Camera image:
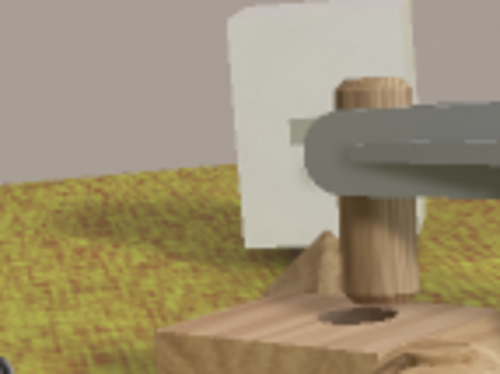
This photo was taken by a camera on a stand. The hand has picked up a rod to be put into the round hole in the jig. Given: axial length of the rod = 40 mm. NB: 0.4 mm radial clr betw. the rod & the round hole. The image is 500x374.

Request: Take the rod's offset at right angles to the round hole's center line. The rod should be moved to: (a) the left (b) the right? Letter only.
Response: a
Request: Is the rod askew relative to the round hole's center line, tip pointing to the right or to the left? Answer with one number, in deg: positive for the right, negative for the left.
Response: -2
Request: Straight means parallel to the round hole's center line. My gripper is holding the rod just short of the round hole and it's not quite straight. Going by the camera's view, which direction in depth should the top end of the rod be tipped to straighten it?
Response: Toward the camera
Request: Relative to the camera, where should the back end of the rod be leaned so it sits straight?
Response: Toward the camera
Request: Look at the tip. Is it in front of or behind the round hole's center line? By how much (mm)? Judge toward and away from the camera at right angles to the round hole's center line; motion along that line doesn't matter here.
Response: Hard to tell from this view: probably between 9 mm in front and 5 mm behind. I'd look again from closer, or from another side.
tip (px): (380, 302)
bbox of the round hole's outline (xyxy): [315, 307, 398, 324]
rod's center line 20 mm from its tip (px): (376, 189)
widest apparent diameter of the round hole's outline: 82 px
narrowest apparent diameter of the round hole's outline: 16 px
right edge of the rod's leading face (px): (408, 301)
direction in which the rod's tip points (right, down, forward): [0.04, 1.00, 0.01]
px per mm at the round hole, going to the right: 5.7
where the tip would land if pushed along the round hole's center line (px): (382, 317)
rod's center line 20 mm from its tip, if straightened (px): (372, 190)
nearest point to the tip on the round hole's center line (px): (355, 301)
